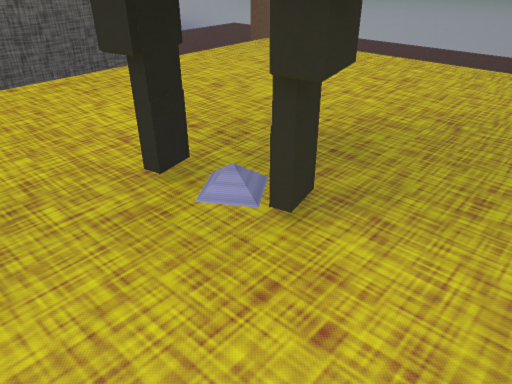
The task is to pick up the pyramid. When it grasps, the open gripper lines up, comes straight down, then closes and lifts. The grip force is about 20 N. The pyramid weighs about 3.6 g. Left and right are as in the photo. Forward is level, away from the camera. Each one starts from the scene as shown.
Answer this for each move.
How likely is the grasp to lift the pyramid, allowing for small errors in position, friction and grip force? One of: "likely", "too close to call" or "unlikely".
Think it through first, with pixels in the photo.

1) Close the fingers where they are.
Open fingertips: (175, 165) and (281, 195)
Their height above the table: 7 mm
Way in: clear.
The fingers overlap it by 6 mm from their tips.
They meet a corner or a slope.
That's too steep for friction to hold.
Answer: unlikely

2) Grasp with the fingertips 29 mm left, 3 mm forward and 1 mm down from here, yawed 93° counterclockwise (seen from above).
Open fingertips: (119, 208) and (199, 155)
Their height above the table: 6 mm
Way in: clear.
Between the pads: nothing. They close 5 mm short of it.
Answer: unlikely
